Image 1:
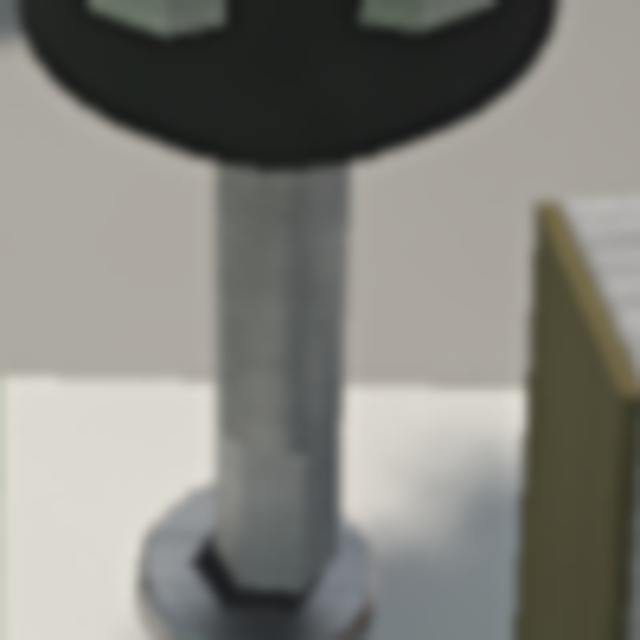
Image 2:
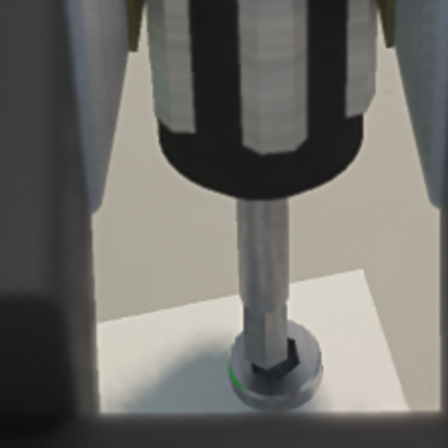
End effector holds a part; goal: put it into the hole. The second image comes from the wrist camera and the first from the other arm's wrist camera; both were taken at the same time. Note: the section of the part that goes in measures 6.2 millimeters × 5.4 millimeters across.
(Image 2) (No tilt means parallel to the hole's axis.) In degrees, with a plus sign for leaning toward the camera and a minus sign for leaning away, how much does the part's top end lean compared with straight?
-5°
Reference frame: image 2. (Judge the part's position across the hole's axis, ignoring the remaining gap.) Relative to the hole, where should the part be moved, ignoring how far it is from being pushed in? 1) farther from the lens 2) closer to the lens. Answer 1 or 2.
1
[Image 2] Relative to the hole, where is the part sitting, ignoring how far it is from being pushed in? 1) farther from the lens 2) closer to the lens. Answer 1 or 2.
2
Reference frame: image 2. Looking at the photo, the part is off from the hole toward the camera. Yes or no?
Yes
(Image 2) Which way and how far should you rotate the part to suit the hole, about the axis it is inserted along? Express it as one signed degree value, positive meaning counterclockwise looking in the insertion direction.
+10°
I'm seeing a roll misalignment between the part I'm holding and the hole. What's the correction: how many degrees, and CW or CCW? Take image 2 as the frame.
10° CCW
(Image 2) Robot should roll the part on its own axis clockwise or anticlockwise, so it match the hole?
anticlockwise
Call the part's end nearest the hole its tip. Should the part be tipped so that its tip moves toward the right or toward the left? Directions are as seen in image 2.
Its tip should move toward the right.
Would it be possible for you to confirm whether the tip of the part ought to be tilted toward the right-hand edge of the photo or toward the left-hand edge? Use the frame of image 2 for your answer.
It ought to be tilted toward the right-hand edge.
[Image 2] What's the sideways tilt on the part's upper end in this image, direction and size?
Right, 5°
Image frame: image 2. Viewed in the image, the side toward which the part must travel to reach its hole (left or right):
Right
